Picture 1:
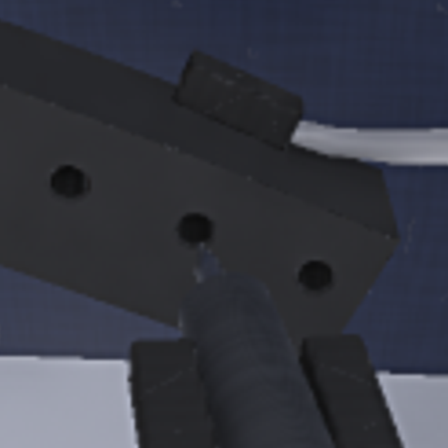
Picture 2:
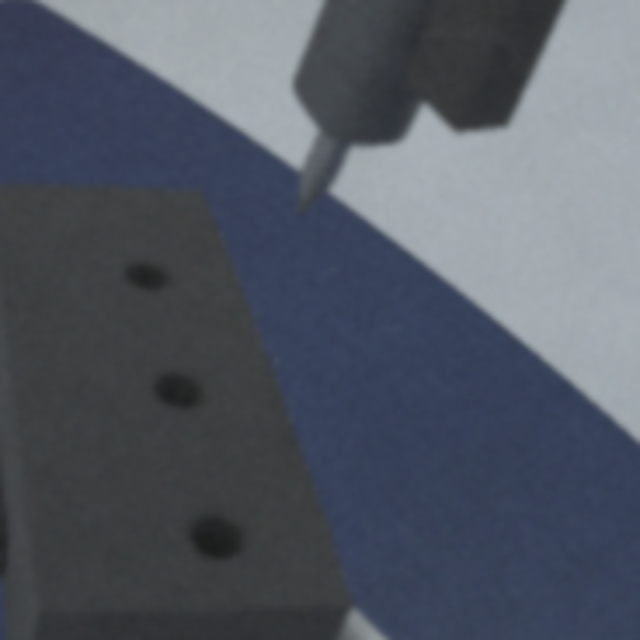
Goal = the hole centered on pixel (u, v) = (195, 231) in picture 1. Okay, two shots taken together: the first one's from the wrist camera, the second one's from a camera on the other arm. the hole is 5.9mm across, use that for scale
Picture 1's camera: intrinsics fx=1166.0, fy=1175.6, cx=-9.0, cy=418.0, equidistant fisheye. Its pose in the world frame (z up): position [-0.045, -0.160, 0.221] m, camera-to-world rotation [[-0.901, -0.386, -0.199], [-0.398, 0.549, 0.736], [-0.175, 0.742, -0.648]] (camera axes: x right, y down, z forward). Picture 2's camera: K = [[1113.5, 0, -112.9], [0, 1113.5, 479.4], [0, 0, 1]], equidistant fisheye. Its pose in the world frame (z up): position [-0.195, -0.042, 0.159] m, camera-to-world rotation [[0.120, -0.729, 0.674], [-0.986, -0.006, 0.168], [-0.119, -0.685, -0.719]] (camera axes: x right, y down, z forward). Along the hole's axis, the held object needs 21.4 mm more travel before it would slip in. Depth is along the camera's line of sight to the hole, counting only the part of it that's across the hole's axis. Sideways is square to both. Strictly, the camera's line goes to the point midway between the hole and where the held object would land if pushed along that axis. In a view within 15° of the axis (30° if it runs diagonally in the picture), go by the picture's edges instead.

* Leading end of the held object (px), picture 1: [200, 245]
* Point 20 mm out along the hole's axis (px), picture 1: [195, 305]
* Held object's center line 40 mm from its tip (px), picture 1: [272, 439]
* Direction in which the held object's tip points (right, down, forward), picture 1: [-0.07, -0.66, 0.75]
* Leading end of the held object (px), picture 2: [299, 214]
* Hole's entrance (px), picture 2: [179, 387]
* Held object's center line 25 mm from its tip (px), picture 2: [385, 28]
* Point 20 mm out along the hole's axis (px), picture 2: [212, 242]
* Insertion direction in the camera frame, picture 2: [0.00, 0.69, 0.73]
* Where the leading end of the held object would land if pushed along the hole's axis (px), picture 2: [258, 365]
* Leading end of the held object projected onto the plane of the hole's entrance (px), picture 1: [198, 169]
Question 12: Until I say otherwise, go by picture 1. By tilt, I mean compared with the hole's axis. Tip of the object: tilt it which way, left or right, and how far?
12° to the right
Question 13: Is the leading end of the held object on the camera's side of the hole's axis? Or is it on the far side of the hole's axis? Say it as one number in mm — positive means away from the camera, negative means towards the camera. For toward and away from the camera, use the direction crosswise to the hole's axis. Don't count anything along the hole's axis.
-11.4
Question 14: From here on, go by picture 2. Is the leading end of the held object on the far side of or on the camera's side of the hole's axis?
Far side
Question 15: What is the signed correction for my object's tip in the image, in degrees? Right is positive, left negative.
8°
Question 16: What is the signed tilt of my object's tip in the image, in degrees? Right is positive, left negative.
-8°
